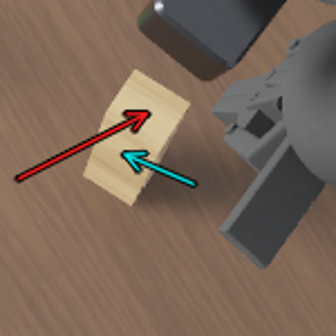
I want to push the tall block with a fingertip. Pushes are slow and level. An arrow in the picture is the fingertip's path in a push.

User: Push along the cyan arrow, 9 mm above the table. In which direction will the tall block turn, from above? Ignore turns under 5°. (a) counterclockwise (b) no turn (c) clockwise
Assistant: a
